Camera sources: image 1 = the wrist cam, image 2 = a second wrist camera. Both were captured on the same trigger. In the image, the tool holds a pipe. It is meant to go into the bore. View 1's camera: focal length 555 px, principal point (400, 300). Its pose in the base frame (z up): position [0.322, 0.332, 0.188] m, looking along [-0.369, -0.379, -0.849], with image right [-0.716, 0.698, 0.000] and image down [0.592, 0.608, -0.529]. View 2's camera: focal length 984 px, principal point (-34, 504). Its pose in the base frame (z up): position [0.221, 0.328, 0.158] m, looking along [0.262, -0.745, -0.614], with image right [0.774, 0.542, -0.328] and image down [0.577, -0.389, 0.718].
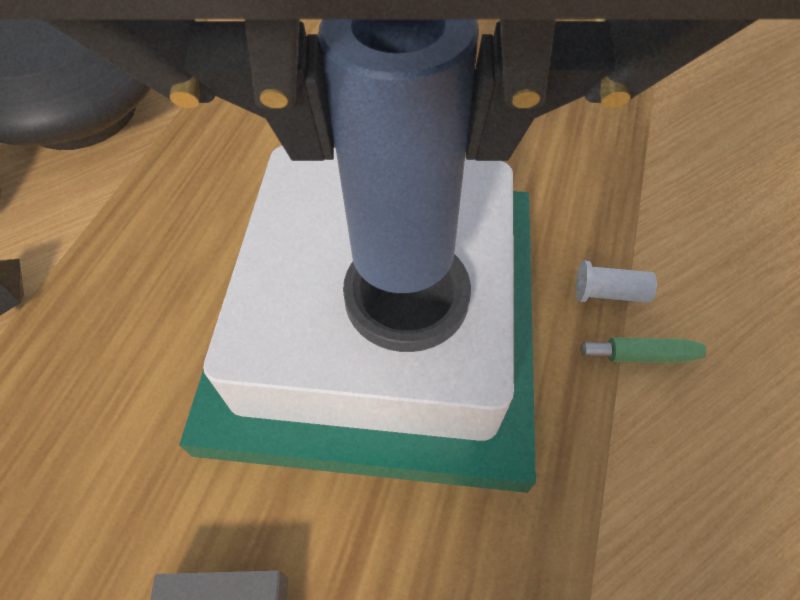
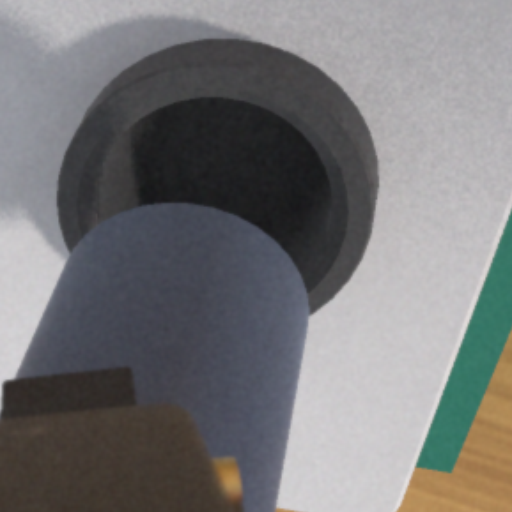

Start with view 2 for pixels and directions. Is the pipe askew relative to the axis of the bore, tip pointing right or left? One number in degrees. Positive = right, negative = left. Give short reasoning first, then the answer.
Tip at (178, 313)
10 mm back along its center line: (161, 369)
If it were straight, that would be at (160, 368)
The difference has a component of 1.0 px right
At about 9.31 px/mm, that's 1.0 / 9.31 = 0.1 mm
Its back end leans asin(0.1 / 10) = 1° that way, so its tip points left
Final answer: -1
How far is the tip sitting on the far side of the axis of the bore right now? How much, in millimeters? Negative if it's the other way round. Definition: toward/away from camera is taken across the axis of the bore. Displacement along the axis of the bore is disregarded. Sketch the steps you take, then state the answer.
View 2: tip at (178, 313), bore at (206, 218)
View 1: tip at (403, 249), bore at (407, 285)
Let g be the gap along the axis, d the offset away from view 2's camera, and s the offset to the right in view 2
s ≈ 0.4 mm
In view 2 it looks 10.7 mm out along the axis: 0.54 g + 0.84 d = 10.7
In view 1 it looks -1.3 mm across the axis (right is positive): -0.97 d - 0.25 s = -1.3
Solving: g = 17.9 mm, d = 1.2 mm
Final answer: +1.2
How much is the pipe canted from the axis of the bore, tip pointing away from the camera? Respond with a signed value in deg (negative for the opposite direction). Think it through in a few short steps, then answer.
If it were straight, the pipe would be seen about 38° from end-on
It's seen about 38° from end-on
Its back end leans 38 - 38 = 0°
Final answer: 0
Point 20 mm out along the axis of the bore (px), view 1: (407, 245)
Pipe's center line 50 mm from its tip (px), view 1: (399, 99)
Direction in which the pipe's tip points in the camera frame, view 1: [0.02, 0.52, 0.85]
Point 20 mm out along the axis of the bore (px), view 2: (174, 314)
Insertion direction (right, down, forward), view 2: [0.33, -0.72, 0.61]
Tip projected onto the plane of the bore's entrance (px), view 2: (206, 228)
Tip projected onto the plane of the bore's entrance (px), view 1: (402, 285)
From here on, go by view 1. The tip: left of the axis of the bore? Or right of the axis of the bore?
Left
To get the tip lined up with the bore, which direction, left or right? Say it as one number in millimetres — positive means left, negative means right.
-1.3
